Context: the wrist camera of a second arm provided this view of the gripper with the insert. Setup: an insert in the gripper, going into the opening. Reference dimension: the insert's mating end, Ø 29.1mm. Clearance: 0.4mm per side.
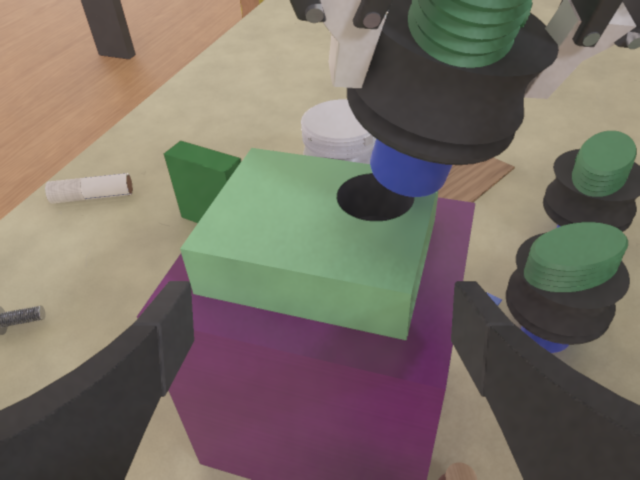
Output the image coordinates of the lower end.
(406, 171)
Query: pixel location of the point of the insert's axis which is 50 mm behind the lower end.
(452, 48)
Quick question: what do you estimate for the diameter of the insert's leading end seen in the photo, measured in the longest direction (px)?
74 px
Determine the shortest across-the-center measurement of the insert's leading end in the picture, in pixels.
46 px
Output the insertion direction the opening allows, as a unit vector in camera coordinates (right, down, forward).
[0.04, 0.73, 0.68]
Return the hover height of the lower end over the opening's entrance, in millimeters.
9.6 mm
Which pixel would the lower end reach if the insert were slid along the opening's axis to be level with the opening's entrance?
(405, 191)
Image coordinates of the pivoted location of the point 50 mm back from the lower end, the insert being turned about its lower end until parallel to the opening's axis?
(417, 39)
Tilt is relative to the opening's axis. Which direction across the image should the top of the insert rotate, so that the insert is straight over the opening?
Left
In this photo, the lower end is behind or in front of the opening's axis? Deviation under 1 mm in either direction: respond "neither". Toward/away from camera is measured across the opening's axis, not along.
Behind
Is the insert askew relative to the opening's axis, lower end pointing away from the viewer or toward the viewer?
Away
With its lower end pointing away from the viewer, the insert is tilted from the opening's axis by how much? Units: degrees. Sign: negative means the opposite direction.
3.8
